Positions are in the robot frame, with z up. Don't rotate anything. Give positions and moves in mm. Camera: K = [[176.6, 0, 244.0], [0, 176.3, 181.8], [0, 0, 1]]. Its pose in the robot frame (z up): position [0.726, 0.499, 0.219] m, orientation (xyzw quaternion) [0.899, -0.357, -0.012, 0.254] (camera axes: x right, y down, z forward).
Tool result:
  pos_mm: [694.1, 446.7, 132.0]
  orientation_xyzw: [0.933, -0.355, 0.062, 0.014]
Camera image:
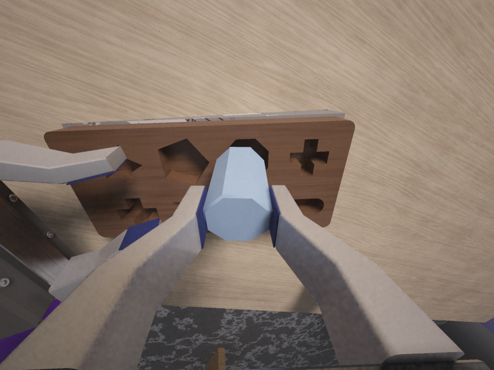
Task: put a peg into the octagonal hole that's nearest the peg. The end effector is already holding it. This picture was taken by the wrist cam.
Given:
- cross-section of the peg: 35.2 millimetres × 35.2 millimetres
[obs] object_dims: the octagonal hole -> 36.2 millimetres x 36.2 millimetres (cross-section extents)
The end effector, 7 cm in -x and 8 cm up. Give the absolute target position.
[624.1, 446.7, 212.0]

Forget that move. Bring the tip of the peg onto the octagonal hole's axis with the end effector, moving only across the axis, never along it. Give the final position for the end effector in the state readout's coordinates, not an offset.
[698.8, 444.5, 132.6]
